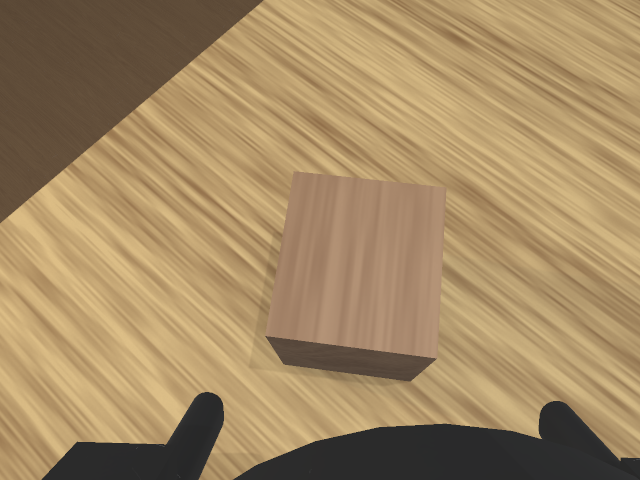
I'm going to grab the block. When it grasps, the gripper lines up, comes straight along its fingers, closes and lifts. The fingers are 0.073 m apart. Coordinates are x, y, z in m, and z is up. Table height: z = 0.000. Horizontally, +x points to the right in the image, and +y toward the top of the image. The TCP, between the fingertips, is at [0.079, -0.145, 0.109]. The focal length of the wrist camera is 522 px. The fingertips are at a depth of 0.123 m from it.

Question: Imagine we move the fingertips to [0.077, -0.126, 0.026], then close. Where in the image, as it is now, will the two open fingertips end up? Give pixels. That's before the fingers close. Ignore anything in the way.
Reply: [264, 373] and [449, 377]

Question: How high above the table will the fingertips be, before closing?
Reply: 0.026 m

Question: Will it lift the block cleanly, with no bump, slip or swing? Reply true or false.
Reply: false
